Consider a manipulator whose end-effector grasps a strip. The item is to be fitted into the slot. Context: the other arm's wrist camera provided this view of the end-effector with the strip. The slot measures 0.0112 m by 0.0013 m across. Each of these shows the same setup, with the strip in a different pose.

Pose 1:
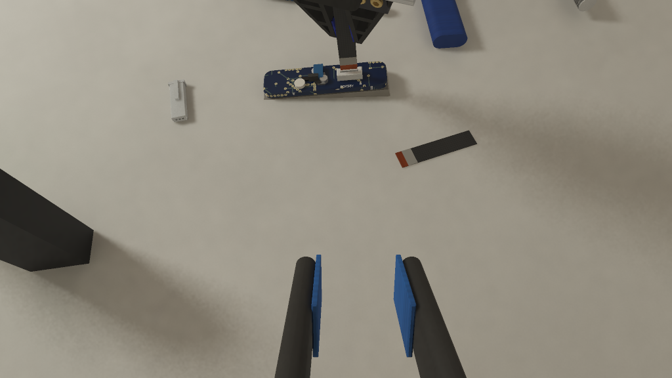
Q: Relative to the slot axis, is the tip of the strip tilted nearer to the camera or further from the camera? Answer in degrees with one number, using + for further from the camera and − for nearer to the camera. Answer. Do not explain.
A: 0
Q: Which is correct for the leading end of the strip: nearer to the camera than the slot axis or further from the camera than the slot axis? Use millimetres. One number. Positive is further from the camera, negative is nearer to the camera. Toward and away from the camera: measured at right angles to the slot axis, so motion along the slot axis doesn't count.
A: 0
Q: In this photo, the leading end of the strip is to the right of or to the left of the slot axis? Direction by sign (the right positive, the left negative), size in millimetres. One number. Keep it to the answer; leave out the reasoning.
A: 0
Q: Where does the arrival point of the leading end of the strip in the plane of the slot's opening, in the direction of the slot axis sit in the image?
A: (349, 70)
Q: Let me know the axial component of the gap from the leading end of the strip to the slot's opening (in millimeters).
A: 2 mm

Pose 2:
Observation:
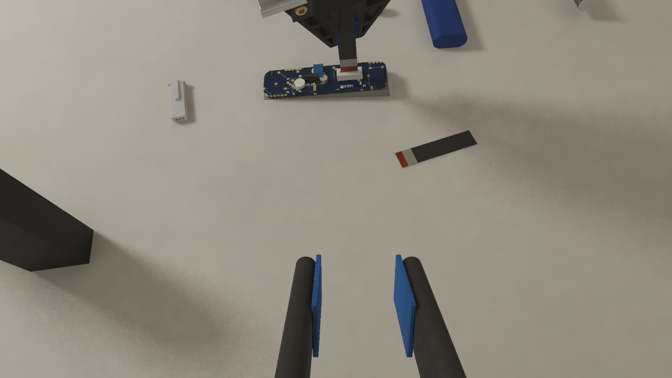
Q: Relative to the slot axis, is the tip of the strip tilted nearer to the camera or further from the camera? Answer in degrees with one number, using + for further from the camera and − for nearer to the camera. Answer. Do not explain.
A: 0
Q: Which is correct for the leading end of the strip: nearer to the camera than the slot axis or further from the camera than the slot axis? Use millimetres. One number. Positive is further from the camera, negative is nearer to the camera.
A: 0
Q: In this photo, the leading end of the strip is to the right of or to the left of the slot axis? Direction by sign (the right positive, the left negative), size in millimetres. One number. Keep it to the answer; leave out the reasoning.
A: 0
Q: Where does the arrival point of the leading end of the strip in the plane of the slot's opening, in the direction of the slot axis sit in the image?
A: (349, 70)
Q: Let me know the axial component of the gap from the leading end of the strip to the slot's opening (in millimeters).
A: 0 mm

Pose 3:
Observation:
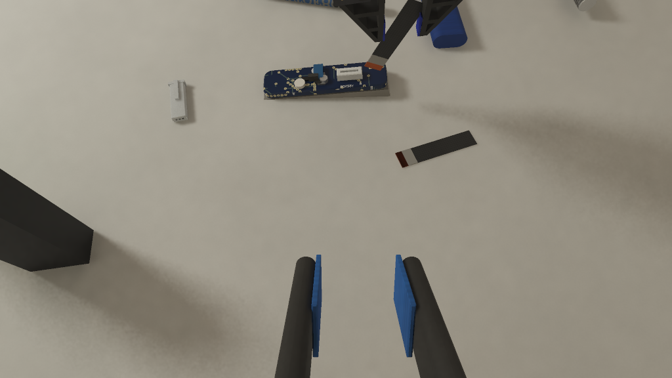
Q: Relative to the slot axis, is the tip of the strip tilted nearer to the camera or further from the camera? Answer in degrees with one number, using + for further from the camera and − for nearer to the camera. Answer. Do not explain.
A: 0
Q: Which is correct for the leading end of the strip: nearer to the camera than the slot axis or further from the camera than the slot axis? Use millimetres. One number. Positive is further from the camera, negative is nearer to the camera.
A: -8
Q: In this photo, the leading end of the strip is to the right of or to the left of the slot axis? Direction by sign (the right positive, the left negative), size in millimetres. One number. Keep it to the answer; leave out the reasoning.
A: +14
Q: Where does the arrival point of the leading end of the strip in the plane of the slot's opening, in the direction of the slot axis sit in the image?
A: (372, 78)
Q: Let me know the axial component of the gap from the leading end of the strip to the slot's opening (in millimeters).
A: 9 mm

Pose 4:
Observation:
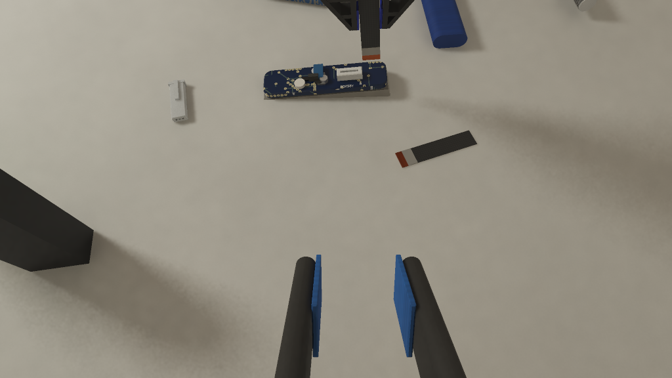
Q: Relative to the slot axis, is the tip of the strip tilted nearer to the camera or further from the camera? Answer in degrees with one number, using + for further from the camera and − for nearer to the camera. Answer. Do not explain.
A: +3
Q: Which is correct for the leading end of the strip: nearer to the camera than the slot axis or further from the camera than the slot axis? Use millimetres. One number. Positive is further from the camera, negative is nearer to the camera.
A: -3
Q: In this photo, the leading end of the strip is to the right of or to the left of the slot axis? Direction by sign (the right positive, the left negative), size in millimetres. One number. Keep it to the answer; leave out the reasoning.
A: +14
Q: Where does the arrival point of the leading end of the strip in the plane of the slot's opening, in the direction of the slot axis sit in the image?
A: (371, 72)
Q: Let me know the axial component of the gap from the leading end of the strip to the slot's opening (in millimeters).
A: 11 mm

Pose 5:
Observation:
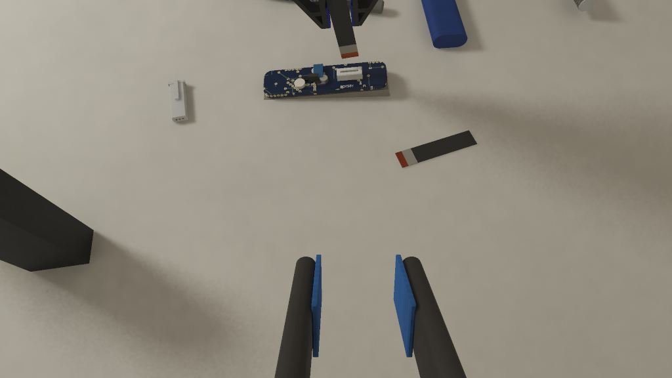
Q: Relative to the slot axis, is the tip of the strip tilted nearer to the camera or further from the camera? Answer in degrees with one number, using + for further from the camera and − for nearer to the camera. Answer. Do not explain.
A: 0
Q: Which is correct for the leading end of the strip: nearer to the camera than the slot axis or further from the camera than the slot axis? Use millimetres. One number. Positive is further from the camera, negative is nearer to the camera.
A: +4
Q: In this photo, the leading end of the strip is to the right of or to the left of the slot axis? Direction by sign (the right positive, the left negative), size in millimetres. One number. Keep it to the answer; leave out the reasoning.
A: +1
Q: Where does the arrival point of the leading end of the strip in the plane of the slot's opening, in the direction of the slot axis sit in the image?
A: (351, 65)
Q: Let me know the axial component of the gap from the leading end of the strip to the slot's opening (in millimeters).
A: 7 mm

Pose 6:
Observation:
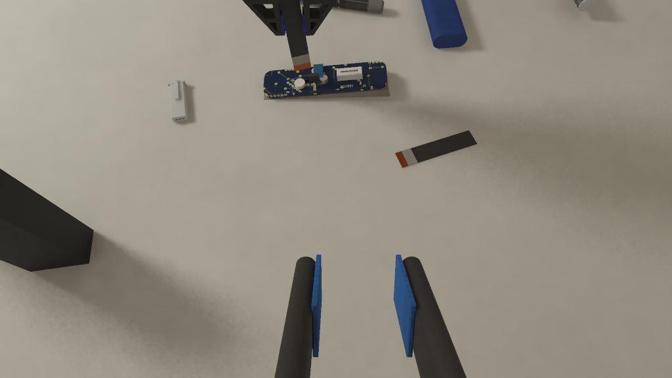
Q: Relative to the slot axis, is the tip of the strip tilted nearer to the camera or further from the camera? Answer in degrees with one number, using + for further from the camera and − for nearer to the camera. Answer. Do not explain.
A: -8
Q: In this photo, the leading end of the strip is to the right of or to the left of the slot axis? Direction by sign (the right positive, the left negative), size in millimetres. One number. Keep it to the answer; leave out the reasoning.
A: -28
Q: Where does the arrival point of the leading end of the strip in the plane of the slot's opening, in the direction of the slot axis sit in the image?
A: (304, 76)
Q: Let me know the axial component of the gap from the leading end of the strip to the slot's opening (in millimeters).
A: 7 mm

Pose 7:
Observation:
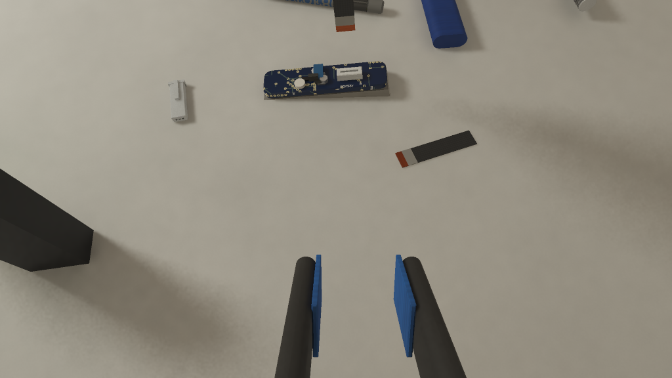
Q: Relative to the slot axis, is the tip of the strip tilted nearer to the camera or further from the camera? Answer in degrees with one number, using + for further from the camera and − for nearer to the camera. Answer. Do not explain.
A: 0
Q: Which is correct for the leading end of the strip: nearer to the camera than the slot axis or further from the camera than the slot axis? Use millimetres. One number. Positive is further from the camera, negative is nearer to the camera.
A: 0
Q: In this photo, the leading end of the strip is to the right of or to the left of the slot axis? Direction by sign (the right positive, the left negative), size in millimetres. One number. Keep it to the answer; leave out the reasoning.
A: 0
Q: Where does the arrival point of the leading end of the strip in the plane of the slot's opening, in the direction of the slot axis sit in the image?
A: (349, 70)
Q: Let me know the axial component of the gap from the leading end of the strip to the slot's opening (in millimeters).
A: 32 mm

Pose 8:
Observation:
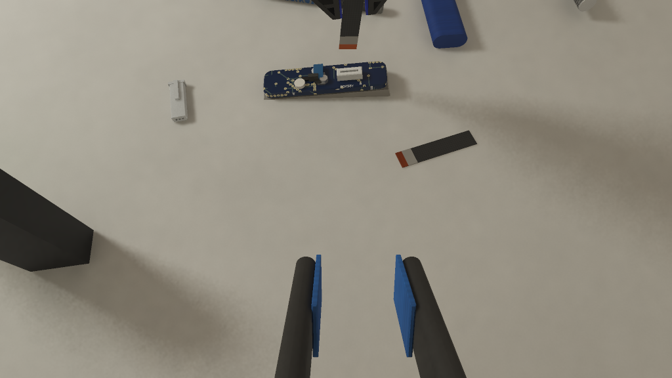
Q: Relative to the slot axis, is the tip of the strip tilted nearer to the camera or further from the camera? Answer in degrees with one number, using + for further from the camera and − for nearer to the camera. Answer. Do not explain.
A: +3
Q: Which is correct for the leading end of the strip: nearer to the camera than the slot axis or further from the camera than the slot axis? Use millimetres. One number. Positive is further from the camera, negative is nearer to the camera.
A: +2
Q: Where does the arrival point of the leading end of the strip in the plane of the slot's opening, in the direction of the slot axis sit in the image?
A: (349, 68)
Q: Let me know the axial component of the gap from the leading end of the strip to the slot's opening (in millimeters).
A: 16 mm
